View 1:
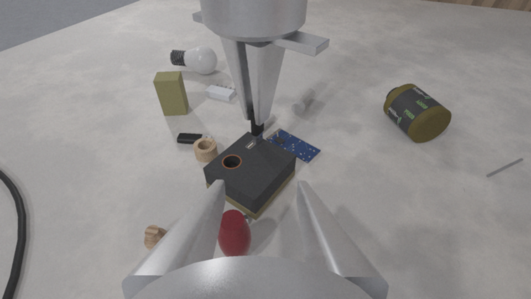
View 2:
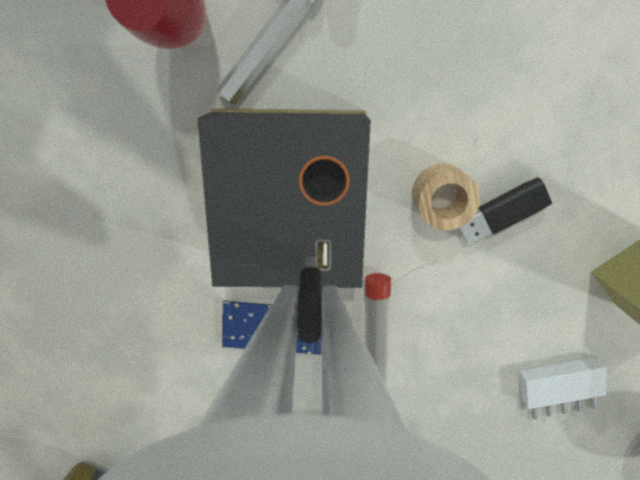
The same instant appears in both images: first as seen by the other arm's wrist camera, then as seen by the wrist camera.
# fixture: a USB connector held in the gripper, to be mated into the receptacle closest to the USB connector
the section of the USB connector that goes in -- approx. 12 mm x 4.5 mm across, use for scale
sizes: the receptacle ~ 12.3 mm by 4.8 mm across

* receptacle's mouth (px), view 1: (251, 144)
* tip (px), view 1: (257, 141)
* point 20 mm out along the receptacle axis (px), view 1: (250, 129)
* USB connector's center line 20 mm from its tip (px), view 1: (257, 126)
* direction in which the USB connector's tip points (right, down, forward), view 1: [-0.01, 0.72, 0.70]
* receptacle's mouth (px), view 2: (323, 255)
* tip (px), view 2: (311, 270)
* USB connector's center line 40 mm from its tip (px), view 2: (309, 324)
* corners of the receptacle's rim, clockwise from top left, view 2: (317, 241), (329, 241), (328, 269), (317, 268)
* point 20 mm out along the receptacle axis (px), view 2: (323, 277)
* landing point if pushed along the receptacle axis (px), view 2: (311, 266)
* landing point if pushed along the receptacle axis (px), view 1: (257, 143)
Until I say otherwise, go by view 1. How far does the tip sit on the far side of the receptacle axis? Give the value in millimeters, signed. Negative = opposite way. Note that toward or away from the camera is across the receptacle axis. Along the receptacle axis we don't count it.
+0.9
